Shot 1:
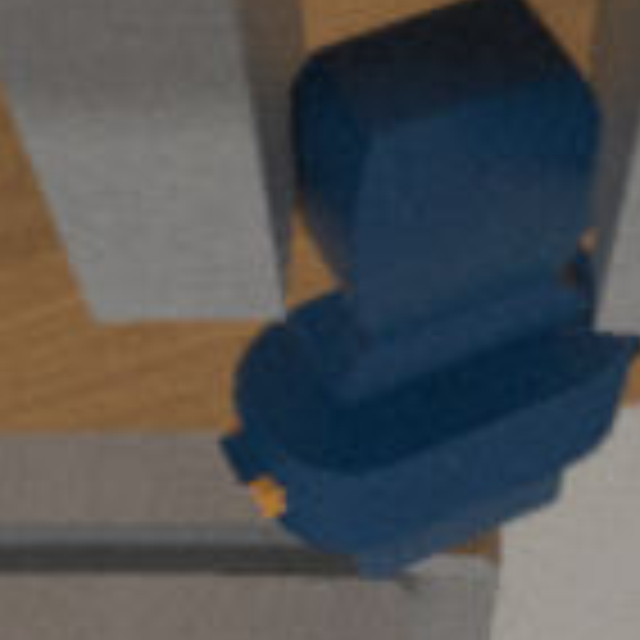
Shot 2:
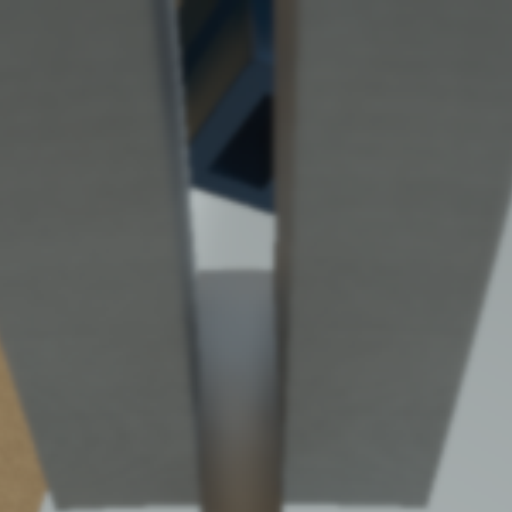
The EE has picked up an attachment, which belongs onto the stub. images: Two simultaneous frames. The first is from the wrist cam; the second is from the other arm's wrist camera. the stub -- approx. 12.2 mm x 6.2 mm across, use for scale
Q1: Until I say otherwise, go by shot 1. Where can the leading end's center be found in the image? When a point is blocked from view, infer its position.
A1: (433, 482)
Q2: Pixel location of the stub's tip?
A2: (442, 541)
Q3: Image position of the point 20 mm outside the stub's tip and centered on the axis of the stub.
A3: (446, 457)
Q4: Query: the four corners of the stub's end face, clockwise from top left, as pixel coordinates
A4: (398, 525), (487, 529), (486, 556), (397, 553)
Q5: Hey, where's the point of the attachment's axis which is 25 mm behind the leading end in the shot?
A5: (437, 341)
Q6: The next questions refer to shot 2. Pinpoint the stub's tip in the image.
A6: (236, 300)
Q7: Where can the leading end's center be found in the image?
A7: (264, 143)
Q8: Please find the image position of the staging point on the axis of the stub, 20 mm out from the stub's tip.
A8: (231, 160)
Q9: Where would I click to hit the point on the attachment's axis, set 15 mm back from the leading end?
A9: (258, 61)
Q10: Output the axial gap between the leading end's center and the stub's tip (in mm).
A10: 21
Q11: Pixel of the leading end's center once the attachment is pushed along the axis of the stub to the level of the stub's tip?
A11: (272, 292)
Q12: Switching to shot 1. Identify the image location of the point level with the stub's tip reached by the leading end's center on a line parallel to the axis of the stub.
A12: (430, 569)
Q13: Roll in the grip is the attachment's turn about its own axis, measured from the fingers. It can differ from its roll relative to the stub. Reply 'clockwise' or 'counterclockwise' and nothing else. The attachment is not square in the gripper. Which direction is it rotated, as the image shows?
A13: counterclockwise
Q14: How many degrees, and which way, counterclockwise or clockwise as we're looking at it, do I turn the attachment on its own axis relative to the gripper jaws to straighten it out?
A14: 29 degrees clockwise
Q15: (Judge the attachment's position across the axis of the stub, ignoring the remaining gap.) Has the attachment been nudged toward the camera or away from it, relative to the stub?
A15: Toward it
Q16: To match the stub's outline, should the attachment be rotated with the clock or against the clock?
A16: with
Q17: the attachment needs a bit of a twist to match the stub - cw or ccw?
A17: cw
